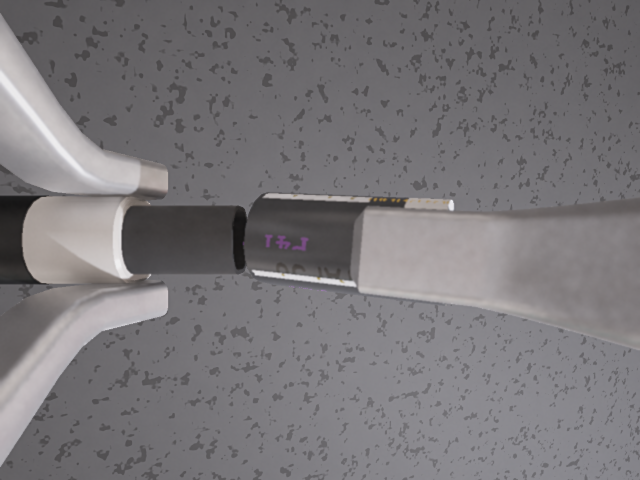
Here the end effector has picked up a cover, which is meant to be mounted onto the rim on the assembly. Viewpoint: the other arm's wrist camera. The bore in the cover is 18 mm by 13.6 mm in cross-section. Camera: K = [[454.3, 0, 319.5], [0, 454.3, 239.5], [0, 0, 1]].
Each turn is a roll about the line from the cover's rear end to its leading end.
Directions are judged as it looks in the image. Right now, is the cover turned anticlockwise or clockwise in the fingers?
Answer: Clockwise
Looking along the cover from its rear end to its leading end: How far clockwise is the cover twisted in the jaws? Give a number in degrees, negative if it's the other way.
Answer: 9
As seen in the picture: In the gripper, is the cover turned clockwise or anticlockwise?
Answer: Clockwise
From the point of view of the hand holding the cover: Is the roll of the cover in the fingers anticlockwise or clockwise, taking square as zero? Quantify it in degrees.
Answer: Clockwise, 9°
